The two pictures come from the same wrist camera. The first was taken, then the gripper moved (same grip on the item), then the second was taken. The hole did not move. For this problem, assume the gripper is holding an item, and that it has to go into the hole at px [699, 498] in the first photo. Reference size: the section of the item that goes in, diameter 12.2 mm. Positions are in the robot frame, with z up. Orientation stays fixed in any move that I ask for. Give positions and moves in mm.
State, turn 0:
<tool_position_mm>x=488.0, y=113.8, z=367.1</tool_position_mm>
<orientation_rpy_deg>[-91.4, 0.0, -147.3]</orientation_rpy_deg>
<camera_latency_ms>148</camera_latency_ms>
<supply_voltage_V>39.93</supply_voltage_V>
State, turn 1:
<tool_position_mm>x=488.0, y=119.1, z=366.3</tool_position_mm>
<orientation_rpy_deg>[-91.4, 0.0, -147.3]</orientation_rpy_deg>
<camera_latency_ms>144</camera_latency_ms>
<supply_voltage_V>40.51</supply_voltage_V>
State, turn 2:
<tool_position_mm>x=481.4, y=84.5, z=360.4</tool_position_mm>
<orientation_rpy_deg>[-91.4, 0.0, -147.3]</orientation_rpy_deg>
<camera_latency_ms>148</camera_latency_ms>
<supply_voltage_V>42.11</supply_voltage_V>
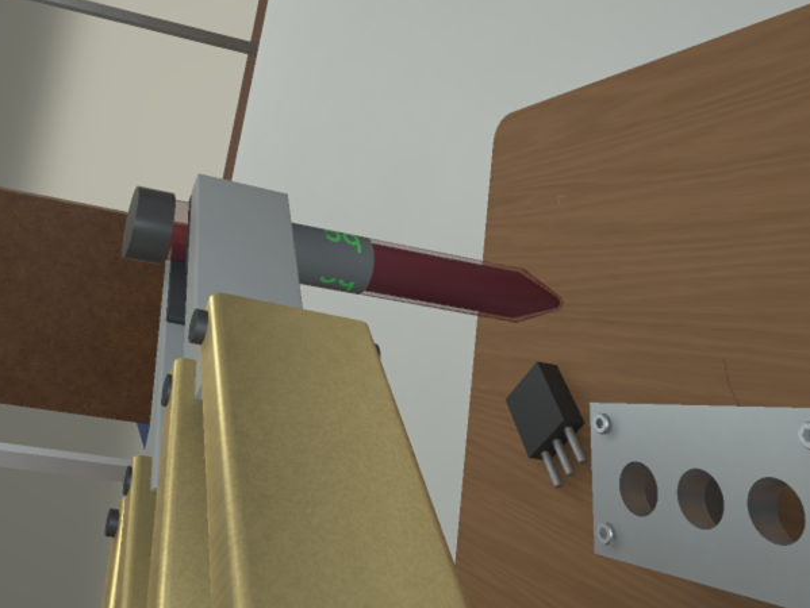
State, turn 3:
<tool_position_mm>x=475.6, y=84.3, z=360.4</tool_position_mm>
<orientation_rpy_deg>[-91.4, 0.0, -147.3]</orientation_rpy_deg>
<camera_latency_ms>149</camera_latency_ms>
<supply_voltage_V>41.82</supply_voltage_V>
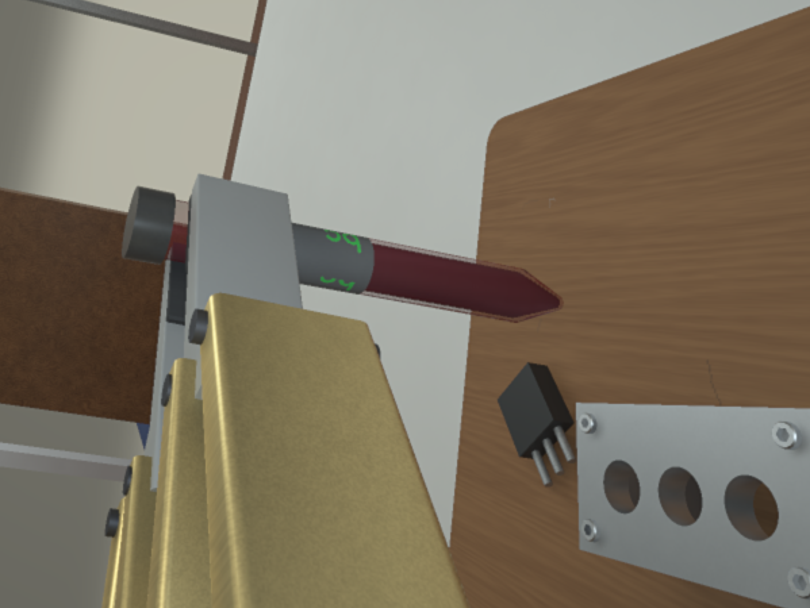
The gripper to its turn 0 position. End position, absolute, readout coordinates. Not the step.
x=488.0, y=113.8, z=367.1
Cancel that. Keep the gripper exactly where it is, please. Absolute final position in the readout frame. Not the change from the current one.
x=475.6, y=84.3, z=360.4
